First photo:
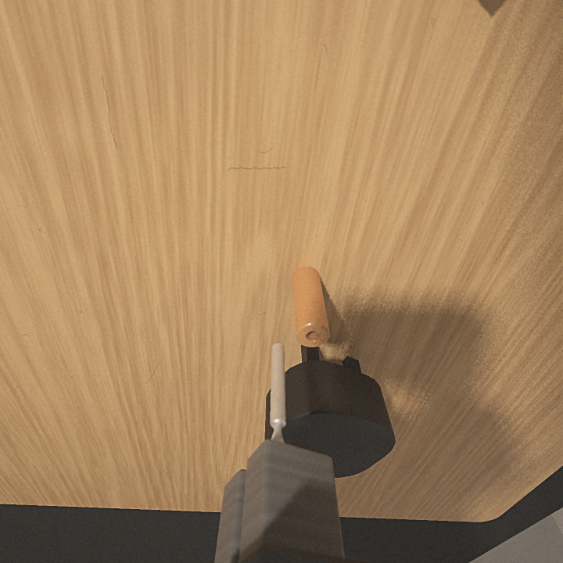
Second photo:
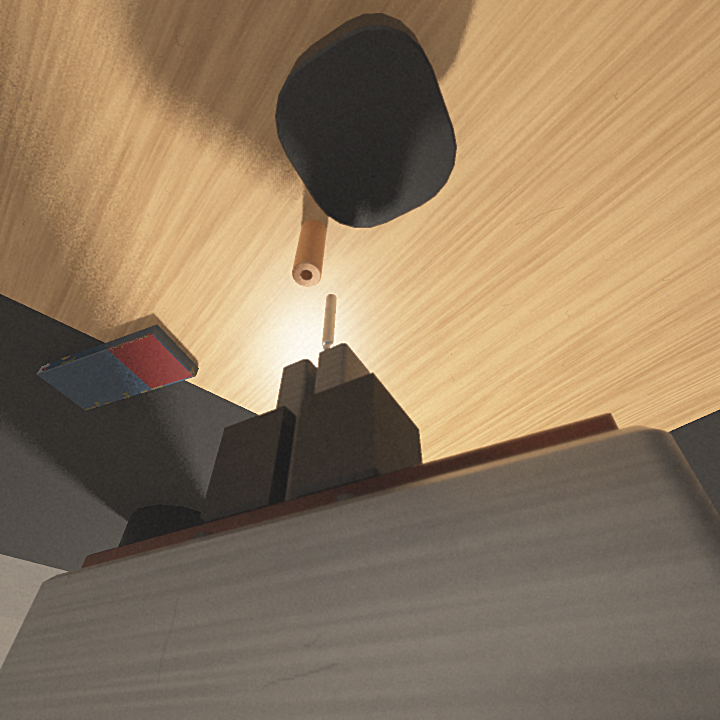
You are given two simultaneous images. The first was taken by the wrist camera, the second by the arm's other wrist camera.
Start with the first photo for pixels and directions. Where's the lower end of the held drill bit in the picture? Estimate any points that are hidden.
[277, 346]
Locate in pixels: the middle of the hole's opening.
[312, 336]
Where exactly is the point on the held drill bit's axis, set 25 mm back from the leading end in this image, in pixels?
[278, 427]
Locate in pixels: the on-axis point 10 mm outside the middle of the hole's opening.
[316, 362]
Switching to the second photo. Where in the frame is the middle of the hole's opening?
[306, 275]
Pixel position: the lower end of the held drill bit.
[331, 297]
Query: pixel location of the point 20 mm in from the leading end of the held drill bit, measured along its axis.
[328, 335]
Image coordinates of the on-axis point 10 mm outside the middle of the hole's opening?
[303, 292]
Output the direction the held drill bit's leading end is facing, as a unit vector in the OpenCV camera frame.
[0.00, -0.70, 0.71]
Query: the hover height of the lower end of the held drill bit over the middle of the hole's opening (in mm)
4.5 mm
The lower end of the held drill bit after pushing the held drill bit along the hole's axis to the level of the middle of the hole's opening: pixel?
[332, 289]
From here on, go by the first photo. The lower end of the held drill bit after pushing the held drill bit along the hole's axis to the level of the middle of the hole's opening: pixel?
[277, 335]
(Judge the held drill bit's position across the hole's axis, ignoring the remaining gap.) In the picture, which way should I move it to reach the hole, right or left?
right
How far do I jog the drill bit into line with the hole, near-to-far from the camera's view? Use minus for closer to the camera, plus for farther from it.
+1.1 mm
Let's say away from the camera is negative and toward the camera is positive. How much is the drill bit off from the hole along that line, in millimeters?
+1.1 mm
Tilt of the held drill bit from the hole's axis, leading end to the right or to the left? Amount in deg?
0°
